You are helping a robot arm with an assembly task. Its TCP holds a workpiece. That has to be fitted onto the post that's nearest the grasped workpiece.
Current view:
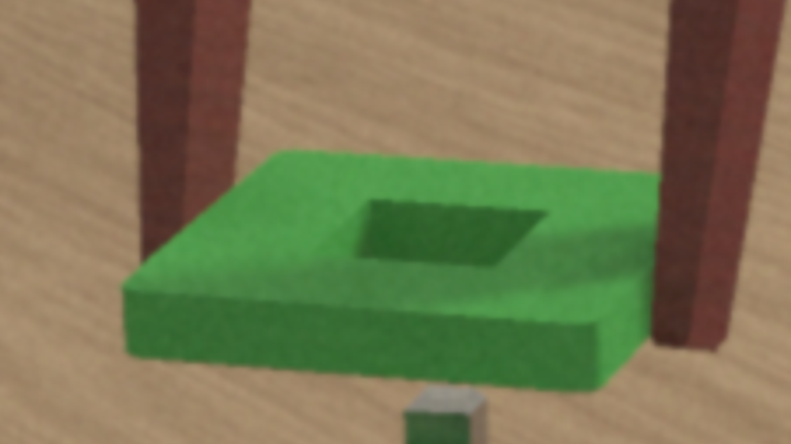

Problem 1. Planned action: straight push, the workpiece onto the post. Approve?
No. Swing the workpiece's back end 4° away from the camera, pivoting on its leading end. Twist it 4° counterclockwise, as seen from its back end. Then push it straight on.
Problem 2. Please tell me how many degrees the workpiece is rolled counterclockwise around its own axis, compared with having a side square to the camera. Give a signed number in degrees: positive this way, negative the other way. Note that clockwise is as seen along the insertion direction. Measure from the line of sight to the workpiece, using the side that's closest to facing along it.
-19
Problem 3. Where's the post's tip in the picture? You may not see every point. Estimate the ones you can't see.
(445, 392)
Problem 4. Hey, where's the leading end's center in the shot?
(432, 301)
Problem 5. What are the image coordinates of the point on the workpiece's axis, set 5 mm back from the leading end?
(431, 246)
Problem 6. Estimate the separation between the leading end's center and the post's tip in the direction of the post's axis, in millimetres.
8.3 mm
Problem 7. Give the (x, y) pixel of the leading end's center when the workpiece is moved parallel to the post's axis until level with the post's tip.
(435, 393)
